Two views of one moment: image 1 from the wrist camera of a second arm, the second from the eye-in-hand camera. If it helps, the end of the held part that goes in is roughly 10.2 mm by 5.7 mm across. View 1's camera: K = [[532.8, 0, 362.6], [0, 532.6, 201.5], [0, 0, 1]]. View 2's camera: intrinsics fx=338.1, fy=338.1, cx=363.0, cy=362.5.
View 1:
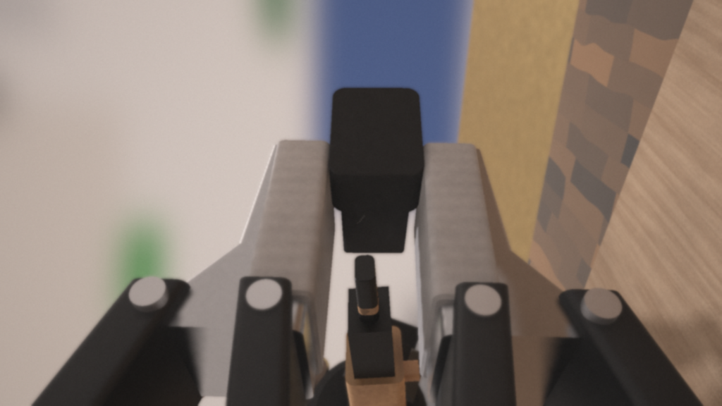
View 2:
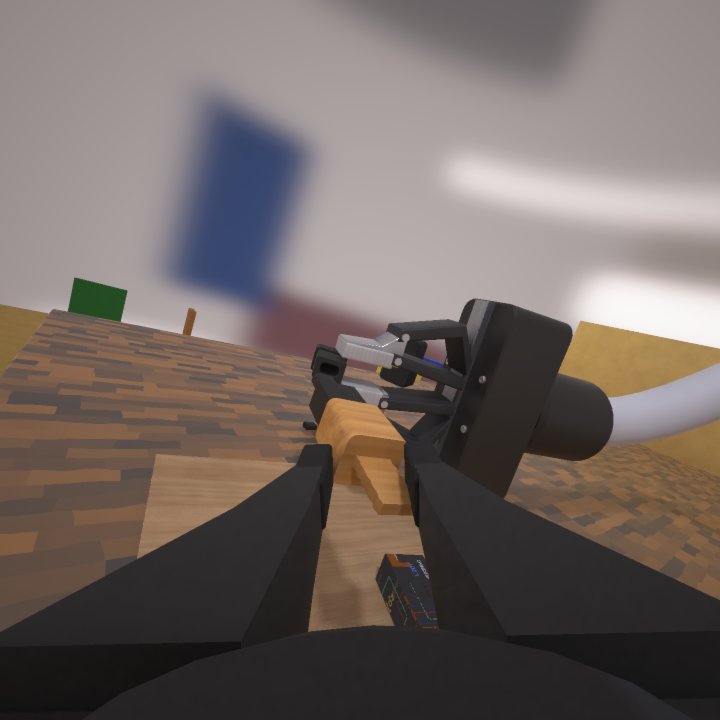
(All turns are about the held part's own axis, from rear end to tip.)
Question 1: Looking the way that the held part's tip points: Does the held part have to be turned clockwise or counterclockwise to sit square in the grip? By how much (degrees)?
counterclockwise, 24°
